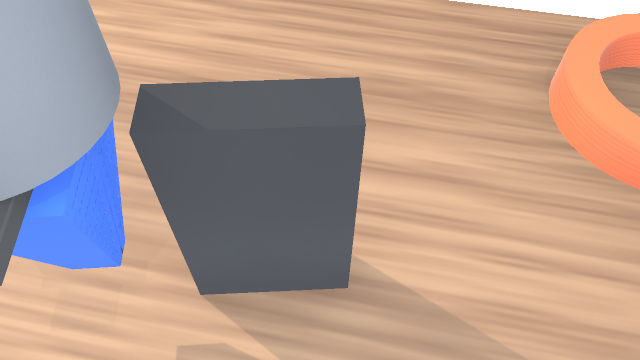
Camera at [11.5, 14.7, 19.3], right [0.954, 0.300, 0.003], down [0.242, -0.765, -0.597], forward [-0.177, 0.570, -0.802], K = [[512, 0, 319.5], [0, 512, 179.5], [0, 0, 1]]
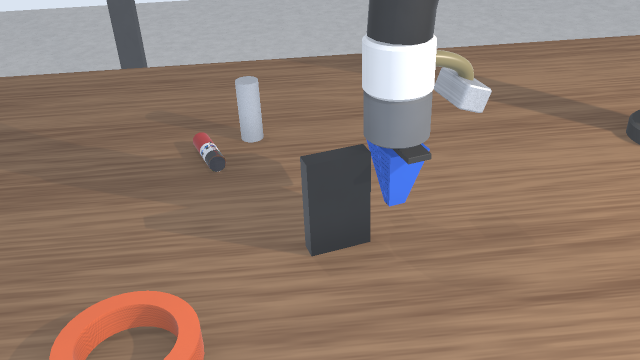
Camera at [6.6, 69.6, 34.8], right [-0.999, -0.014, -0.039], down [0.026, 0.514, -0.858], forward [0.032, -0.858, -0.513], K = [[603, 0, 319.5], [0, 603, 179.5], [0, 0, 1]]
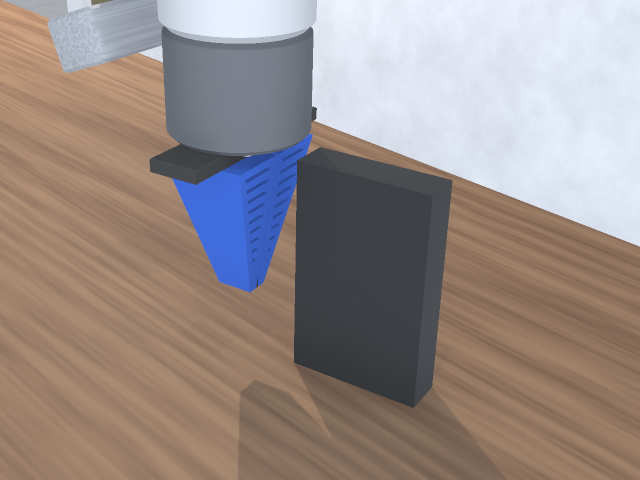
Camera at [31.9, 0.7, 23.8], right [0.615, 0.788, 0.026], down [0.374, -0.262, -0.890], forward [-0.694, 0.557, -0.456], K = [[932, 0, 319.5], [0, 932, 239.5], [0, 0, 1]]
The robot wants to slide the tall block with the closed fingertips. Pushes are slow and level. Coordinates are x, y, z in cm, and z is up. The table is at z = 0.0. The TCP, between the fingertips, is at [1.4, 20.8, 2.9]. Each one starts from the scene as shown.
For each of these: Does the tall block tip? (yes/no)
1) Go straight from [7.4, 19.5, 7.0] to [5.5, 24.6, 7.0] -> yes
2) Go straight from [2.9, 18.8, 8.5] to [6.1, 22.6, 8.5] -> yes
